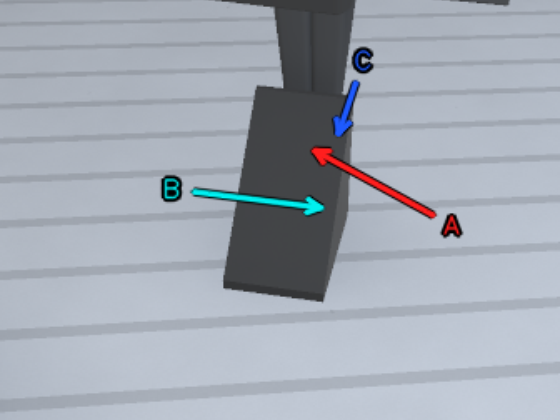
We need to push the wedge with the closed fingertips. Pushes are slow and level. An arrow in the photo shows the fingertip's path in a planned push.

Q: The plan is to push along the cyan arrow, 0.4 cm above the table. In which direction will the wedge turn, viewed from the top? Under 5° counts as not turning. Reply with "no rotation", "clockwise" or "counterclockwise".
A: clockwise
